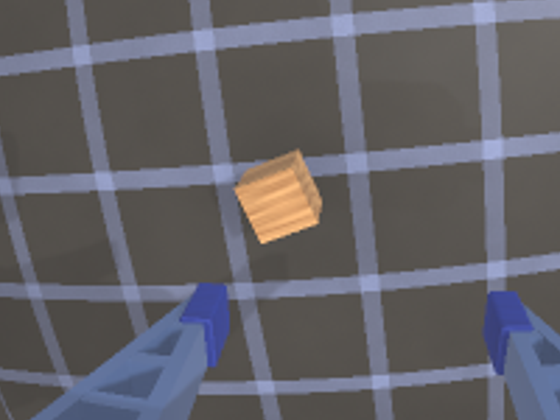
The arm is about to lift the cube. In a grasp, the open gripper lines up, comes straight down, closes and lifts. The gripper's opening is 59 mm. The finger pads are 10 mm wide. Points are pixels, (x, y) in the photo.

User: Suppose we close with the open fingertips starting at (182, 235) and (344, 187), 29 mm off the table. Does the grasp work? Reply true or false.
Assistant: false
